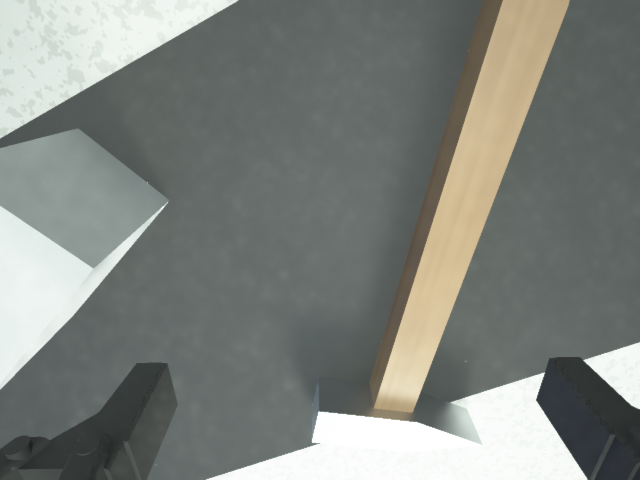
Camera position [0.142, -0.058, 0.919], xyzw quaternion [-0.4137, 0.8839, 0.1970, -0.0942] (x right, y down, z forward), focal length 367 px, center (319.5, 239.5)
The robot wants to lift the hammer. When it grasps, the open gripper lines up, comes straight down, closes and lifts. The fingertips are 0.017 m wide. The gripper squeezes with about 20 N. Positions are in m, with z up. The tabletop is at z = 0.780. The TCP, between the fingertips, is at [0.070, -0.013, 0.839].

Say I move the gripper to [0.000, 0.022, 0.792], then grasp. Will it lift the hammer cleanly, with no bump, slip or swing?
Yes.

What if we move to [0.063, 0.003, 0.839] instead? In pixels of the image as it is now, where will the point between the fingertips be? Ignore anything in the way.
[329, 420]

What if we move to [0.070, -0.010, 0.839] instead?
[348, 386]

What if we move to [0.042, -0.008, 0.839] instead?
[397, 439]

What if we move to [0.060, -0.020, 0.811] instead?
[382, 327]
